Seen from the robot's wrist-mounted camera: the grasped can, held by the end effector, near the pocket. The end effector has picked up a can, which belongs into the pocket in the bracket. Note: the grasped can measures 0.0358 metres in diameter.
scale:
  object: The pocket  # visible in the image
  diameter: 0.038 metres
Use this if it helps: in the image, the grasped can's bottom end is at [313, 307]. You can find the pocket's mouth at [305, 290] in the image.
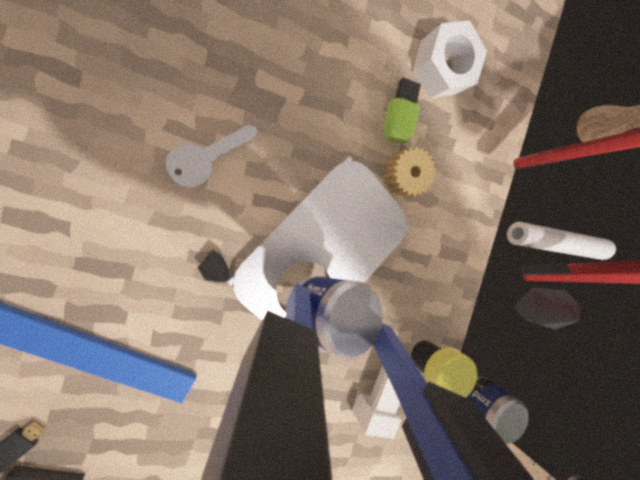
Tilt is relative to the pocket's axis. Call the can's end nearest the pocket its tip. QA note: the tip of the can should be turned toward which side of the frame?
Right
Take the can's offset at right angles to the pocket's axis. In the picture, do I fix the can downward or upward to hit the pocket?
Fix it upward in the picture.
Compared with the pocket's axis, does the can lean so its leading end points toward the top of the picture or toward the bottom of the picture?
Down
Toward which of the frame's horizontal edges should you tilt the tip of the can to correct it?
Toward the top edge
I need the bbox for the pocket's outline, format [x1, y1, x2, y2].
[276, 261, 332, 319]
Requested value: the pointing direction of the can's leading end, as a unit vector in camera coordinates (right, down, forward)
[-0.55, 0.03, 0.83]
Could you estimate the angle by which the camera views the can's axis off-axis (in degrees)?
34.1
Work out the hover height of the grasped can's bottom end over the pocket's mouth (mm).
27
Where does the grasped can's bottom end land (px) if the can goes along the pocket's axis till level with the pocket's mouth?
[302, 294]
